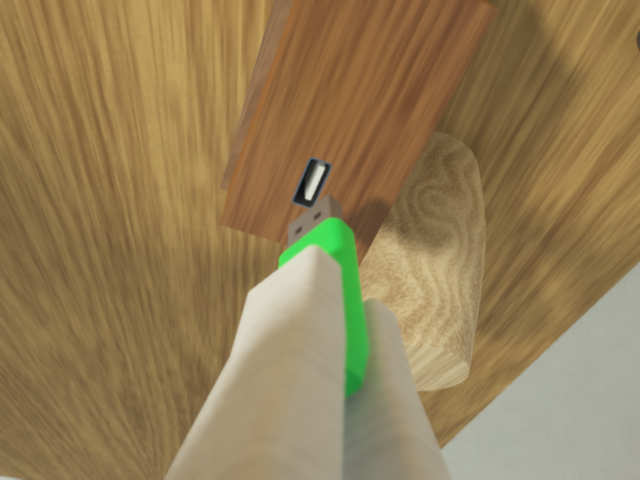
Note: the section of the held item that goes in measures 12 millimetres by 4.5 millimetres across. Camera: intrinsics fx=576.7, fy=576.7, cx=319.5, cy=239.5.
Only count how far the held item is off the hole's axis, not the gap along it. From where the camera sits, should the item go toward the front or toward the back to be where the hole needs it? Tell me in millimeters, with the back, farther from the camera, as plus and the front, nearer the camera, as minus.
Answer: +1.4 mm
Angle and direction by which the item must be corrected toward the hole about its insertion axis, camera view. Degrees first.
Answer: 26.1° counterclockwise
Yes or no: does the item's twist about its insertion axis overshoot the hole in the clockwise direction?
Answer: Yes
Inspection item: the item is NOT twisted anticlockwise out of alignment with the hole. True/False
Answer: True
